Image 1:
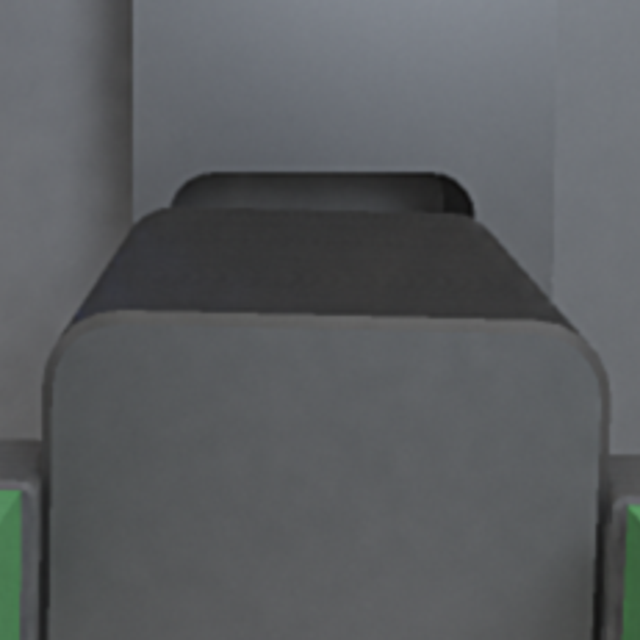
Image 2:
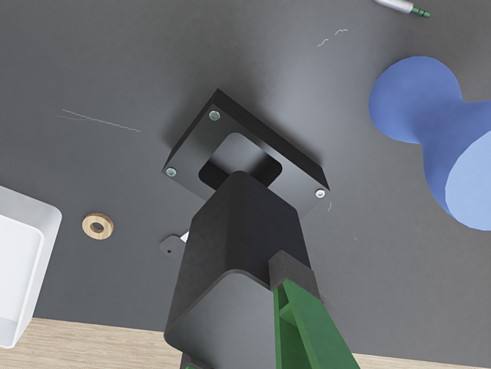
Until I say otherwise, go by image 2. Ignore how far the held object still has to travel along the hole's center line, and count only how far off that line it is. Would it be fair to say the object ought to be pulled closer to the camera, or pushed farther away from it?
pushed

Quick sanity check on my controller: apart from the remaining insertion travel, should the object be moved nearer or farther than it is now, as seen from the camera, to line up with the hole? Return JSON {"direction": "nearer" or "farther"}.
{"direction": "farther"}

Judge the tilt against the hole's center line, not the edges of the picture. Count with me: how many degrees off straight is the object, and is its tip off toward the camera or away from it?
3 degrees, away from the camera.

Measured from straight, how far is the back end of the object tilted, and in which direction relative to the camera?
3°, toward the camera

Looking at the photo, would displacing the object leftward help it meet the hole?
Yes

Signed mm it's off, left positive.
-4.1 mm
